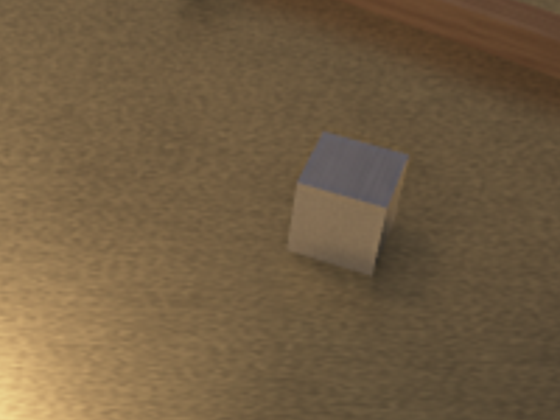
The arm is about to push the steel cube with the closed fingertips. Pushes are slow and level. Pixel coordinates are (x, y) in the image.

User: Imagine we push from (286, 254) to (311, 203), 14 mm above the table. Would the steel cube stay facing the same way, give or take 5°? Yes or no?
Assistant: No
